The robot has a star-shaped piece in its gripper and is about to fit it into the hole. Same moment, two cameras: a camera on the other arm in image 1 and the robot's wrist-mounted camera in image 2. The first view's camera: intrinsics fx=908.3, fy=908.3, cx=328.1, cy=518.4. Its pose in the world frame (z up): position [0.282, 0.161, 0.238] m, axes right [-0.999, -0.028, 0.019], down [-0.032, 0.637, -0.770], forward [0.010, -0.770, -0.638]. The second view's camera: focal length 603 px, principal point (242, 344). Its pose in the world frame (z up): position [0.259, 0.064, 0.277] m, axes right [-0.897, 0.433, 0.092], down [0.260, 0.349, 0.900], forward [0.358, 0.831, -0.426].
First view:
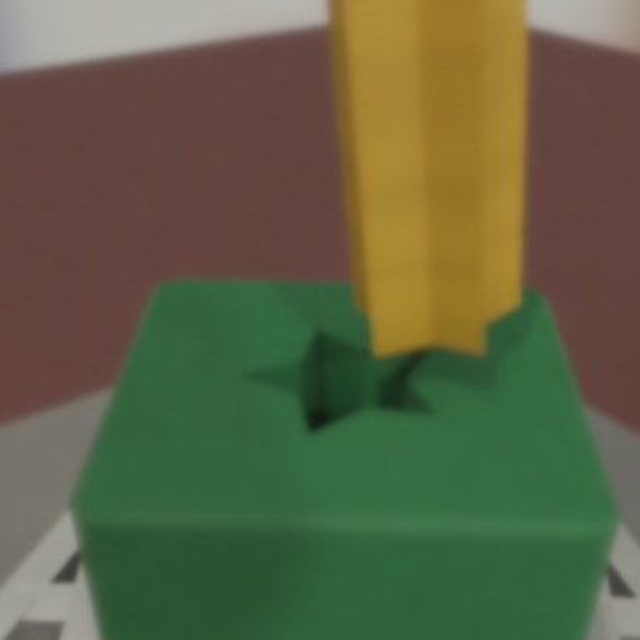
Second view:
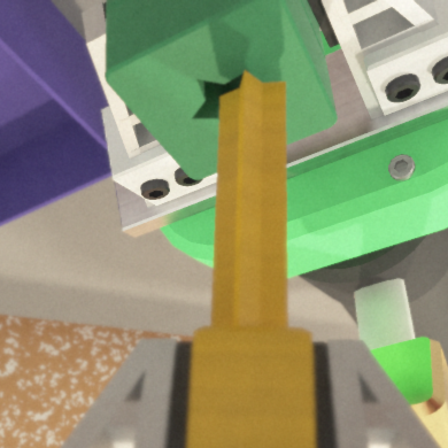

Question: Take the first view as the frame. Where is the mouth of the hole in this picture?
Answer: (346, 378)

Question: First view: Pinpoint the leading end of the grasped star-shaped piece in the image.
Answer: (434, 326)

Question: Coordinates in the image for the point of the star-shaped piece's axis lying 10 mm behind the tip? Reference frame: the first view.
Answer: (427, 128)

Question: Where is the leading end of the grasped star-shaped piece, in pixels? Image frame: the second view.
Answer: (255, 94)

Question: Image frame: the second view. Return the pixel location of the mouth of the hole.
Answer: (228, 102)

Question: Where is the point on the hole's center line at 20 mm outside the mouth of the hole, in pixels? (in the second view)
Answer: (240, 224)

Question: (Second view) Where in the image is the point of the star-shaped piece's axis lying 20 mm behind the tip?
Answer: (253, 227)

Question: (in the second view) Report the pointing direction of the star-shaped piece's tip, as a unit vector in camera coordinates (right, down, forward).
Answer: [0.02, -0.93, 0.37]

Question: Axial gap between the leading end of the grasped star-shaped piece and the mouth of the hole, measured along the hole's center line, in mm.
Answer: 2 mm

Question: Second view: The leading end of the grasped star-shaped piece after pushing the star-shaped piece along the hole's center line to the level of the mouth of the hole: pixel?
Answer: (254, 81)

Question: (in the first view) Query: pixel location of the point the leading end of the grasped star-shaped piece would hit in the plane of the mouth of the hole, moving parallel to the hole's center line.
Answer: (431, 366)

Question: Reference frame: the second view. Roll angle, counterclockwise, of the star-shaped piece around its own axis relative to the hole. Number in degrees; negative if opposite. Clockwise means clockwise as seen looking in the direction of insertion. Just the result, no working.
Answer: -26

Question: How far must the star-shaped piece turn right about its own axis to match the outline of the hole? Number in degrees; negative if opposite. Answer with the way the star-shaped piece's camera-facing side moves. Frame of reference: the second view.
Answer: -26

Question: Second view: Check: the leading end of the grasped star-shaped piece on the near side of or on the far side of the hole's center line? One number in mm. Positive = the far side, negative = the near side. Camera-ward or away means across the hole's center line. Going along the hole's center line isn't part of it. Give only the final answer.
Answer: -3

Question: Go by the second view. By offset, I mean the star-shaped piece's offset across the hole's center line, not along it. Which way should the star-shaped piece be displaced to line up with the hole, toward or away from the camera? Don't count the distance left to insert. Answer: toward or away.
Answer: away

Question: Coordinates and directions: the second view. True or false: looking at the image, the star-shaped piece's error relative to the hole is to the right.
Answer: True

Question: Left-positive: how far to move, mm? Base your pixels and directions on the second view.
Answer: 4 mm

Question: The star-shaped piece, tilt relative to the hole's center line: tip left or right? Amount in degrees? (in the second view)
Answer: 6° right

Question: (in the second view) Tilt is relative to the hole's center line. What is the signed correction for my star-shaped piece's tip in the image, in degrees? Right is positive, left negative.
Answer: -6°

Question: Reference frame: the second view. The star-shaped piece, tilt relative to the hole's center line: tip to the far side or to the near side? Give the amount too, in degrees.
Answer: 3° to the near side

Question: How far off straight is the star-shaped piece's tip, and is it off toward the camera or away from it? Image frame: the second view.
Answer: 3°, toward the camera

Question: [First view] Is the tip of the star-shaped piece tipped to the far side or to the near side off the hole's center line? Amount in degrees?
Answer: 1° to the far side
